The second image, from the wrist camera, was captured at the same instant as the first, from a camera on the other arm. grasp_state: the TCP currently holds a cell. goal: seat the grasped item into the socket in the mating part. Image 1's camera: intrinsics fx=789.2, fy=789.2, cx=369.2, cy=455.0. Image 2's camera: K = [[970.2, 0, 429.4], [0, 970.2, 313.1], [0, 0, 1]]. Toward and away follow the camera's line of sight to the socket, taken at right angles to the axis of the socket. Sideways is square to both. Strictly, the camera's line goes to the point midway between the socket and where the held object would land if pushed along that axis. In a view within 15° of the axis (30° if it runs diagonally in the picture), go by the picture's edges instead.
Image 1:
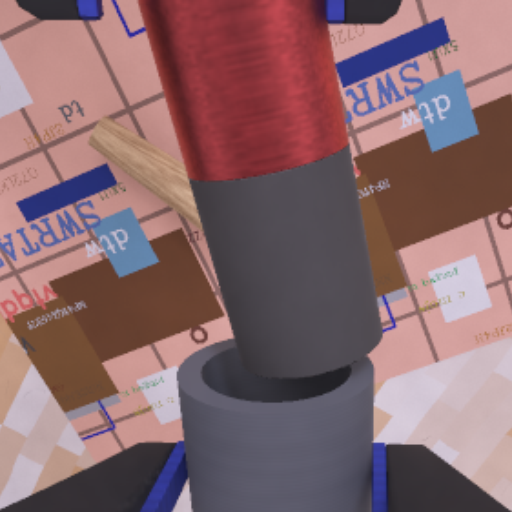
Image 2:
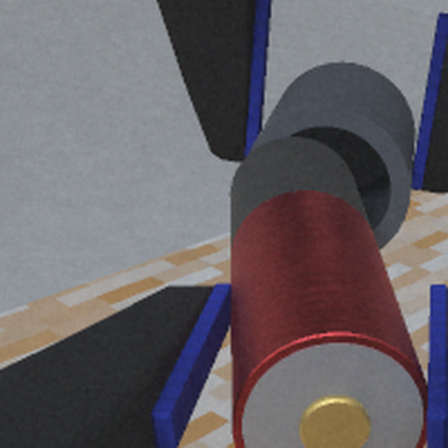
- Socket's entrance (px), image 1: (276, 369)
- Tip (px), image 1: (312, 346)
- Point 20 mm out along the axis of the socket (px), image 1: (270, 230)
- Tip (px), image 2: (293, 197)
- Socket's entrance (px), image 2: (327, 188)
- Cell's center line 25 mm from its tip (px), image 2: (304, 255)
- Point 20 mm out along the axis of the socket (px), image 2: (313, 232)
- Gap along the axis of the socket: 3 mm
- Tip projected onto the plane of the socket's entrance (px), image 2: (296, 191)
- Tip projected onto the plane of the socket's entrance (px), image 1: (312, 366)
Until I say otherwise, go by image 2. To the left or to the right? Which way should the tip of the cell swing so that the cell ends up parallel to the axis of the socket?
Right
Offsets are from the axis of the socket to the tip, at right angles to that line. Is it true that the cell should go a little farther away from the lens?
No
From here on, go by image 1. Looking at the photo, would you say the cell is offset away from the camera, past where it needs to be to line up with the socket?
Yes
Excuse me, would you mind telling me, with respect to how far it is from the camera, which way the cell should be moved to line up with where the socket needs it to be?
Nearer the camera
